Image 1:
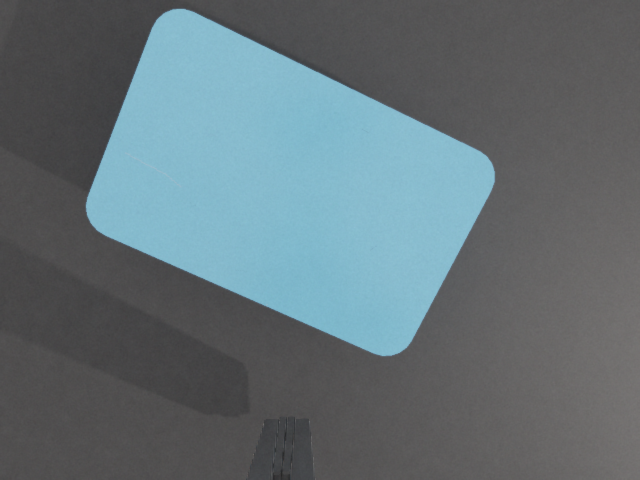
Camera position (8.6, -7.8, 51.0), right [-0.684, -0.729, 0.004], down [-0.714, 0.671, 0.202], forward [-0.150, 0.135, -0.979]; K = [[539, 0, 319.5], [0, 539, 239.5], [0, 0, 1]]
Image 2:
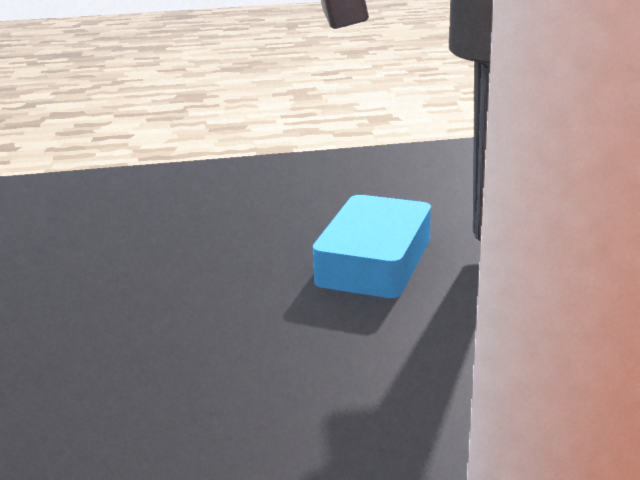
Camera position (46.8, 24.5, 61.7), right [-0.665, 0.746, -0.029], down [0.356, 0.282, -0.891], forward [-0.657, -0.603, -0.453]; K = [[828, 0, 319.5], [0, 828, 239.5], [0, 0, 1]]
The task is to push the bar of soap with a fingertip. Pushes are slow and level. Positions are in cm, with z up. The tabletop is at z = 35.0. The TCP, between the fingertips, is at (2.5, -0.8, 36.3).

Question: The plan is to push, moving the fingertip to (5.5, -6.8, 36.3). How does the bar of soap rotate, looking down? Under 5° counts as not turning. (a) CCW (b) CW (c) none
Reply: a
